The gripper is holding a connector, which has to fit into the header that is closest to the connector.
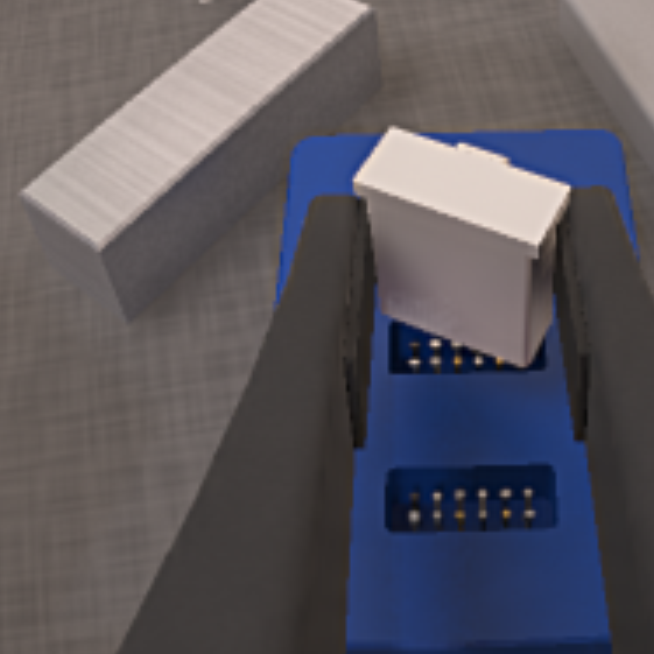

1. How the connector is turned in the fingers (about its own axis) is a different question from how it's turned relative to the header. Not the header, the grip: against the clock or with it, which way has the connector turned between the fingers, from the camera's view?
with
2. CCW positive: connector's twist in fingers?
-27.0°
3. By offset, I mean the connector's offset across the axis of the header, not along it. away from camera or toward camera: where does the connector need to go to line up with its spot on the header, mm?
away from camera, 2.0 mm
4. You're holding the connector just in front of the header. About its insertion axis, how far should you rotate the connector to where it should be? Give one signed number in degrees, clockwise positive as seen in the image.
-26.5°
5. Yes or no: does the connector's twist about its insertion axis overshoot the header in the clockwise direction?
Yes
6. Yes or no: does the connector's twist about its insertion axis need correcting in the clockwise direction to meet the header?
No
